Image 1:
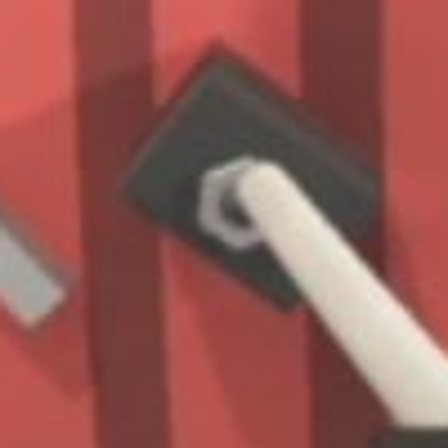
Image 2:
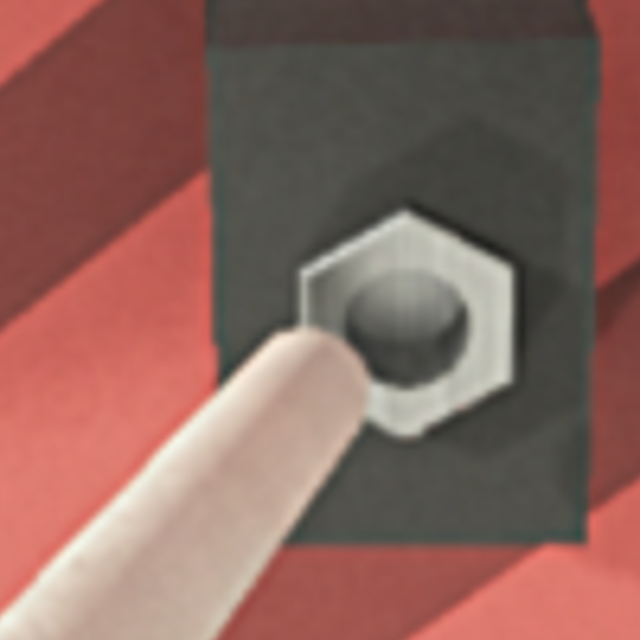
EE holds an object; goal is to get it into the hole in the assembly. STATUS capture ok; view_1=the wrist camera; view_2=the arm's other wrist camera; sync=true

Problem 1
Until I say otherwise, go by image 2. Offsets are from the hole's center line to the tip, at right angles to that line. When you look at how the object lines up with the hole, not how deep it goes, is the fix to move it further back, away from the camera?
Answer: No
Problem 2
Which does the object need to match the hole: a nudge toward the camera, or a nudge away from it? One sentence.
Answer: It needs a nudge toward the camera.
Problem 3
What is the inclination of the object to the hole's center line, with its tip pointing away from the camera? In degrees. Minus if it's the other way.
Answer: 10.0
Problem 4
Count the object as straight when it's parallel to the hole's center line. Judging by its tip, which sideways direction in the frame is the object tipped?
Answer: Right
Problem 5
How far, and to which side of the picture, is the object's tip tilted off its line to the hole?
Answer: 7.9° to the right
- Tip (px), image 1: (262, 189)
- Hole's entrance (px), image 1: (243, 205)
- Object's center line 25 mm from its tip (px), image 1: (293, 228)
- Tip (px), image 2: (307, 391)
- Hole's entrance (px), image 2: (406, 329)
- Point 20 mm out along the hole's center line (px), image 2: (414, 412)
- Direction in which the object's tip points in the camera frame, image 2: [0.23, -0.21, 0.95]
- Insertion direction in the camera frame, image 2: [0.08, -0.38, 0.92]
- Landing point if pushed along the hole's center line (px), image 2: (307, 345)
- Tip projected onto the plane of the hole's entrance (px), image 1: (262, 172)
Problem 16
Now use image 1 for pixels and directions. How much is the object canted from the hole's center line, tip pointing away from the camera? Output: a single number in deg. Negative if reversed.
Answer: 1.3
